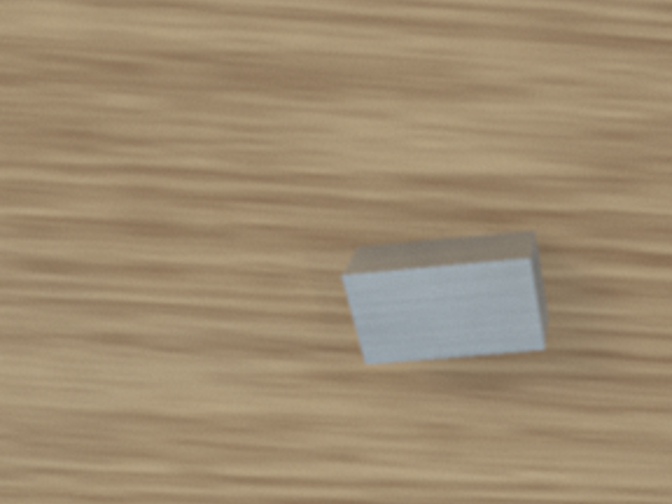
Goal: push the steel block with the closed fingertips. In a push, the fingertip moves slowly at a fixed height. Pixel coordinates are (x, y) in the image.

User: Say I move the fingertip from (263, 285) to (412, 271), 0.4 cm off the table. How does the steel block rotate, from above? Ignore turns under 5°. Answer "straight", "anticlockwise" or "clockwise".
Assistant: clockwise
